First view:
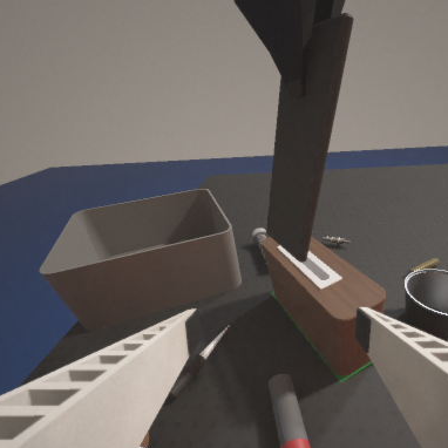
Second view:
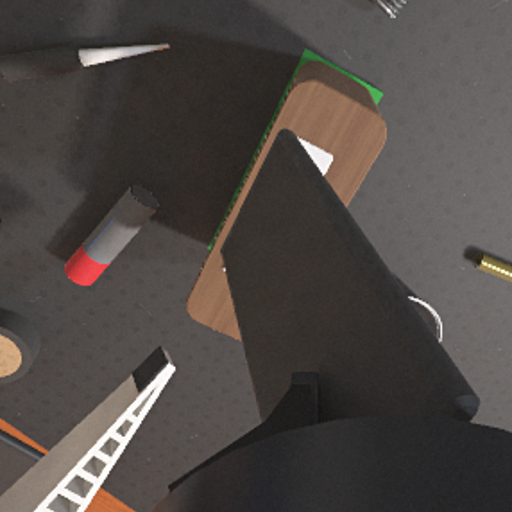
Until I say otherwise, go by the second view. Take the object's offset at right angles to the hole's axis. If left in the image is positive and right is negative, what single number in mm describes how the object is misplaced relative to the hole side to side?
+10.0 mm
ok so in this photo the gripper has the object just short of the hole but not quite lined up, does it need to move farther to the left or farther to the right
farther to the right
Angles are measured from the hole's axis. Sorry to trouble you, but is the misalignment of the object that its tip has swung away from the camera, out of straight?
No
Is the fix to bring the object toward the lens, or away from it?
Away from the lens, 12.4 mm.
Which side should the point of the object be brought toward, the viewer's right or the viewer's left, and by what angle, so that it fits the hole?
The viewer's right, 19°
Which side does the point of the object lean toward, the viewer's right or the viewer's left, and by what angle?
The viewer's left, 19°
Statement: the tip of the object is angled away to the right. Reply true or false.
false
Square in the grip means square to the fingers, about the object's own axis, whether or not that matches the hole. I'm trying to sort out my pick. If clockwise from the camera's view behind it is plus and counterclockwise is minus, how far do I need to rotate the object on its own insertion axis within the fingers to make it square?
-30°
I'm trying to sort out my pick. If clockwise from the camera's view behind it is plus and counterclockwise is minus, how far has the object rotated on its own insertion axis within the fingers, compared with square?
30°
